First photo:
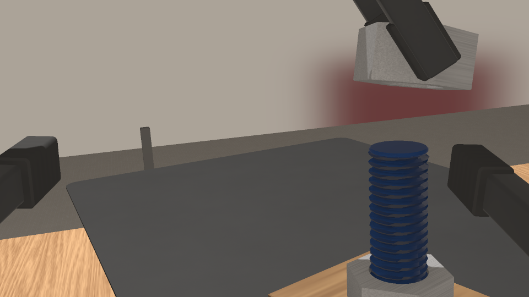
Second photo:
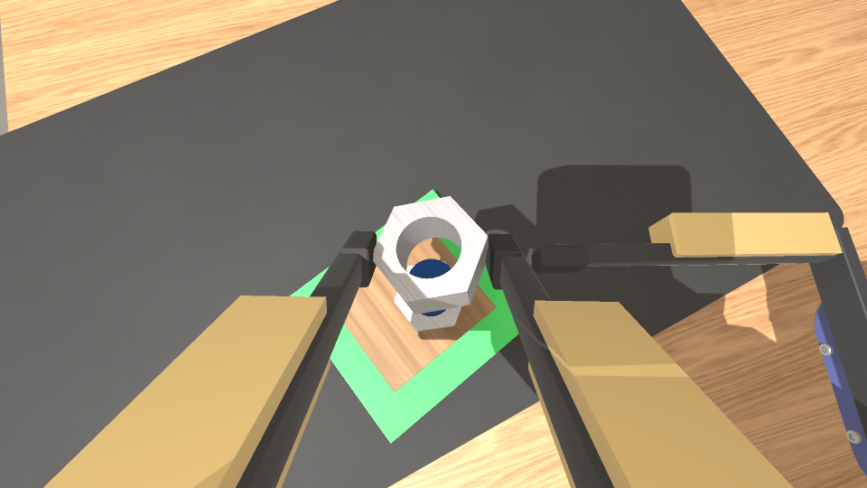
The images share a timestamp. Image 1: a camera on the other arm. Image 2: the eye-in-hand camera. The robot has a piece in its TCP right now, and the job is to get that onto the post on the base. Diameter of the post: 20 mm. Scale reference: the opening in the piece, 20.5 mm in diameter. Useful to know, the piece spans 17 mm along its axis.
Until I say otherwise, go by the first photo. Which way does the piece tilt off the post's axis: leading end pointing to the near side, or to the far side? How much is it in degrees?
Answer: Near side, 10.1°
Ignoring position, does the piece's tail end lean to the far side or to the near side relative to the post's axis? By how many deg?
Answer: Far side, 10.1°
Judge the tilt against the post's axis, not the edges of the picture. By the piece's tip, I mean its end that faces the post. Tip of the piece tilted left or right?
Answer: Left
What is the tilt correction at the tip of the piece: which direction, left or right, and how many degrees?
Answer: Right, 6.6°
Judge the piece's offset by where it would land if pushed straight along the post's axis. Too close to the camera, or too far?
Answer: Too close.
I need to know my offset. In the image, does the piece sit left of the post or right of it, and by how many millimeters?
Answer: Right of it, 3.6 mm
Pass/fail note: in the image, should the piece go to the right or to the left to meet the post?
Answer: To the left
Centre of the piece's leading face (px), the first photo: (409, 85)
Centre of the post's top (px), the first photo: (398, 146)
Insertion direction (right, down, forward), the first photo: [0.06, 0.97, 0.23]
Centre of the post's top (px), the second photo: (431, 282)
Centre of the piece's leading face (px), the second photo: (435, 264)
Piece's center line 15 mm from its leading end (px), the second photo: (429, 249)
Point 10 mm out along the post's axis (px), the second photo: (431, 278)
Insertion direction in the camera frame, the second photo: [-0.02, 0.24, 0.97]
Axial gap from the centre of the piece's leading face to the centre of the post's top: 20.4 mm
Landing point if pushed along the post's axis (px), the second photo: (435, 274)
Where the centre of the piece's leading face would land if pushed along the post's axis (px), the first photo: (409, 147)
